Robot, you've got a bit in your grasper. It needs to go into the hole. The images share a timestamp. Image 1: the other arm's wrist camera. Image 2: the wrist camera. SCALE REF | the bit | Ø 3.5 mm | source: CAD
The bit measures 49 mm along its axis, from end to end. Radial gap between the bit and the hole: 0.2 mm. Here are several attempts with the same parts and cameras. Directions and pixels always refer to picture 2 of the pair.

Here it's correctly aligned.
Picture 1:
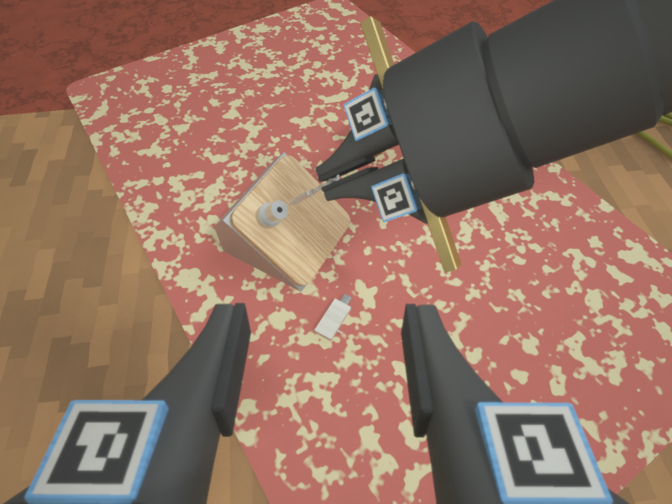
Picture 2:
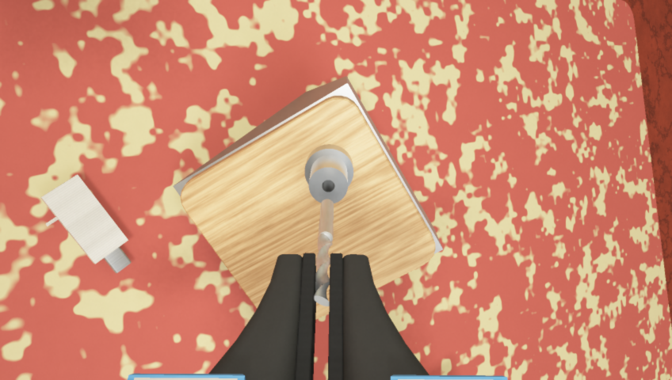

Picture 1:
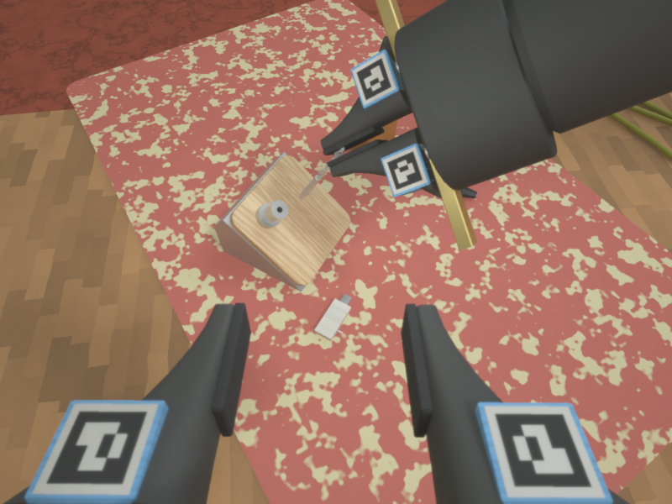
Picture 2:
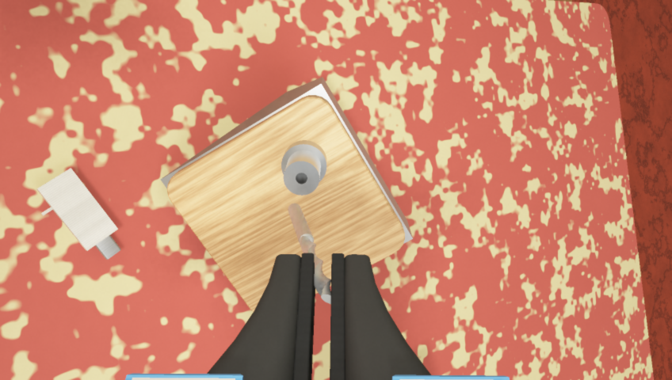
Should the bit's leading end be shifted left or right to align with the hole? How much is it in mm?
right, 0.3 mm
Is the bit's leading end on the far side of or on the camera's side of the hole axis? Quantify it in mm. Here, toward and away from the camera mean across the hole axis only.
camera's side, 1.2 mm
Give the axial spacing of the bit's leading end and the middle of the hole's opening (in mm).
29.9 mm

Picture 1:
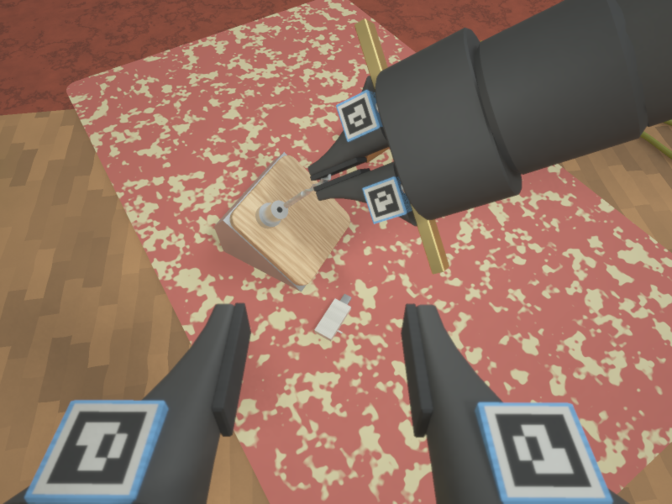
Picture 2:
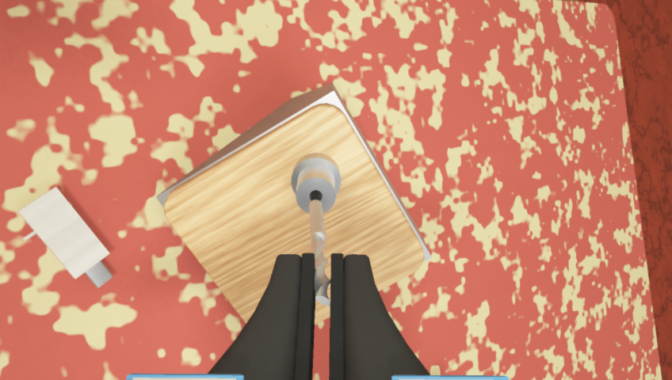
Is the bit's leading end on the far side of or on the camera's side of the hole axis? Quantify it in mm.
camera's side, 1.6 mm
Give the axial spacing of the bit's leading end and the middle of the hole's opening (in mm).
11.5 mm

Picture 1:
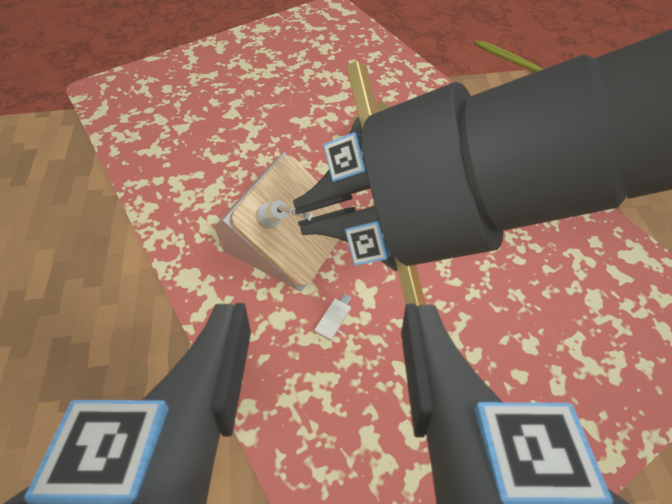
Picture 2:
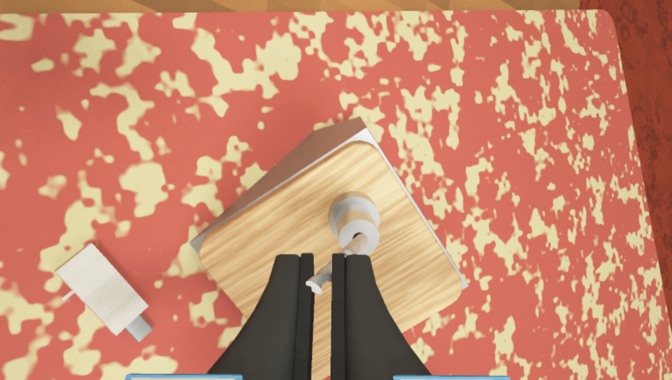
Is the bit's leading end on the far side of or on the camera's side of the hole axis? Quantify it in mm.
camera's side, 3.1 mm
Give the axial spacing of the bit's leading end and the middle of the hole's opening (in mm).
7.9 mm

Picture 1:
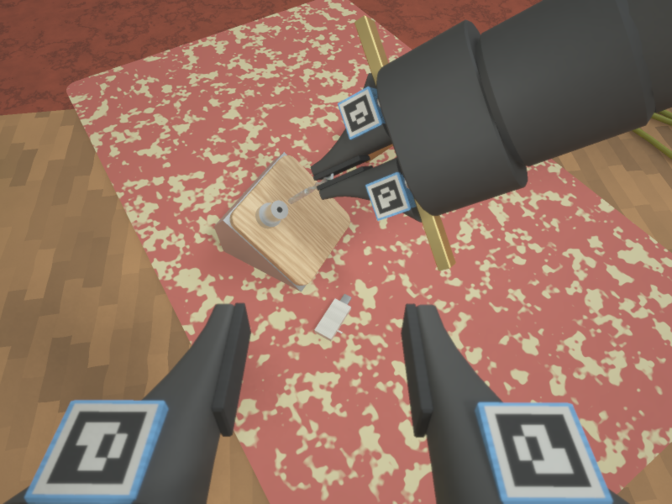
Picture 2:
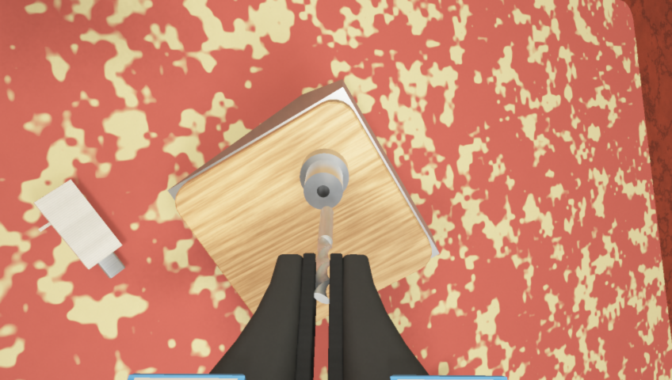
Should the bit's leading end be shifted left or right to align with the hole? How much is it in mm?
left, 1.4 mm
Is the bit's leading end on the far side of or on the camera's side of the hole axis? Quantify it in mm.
far side, 0.8 mm
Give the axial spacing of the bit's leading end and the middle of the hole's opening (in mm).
13.7 mm
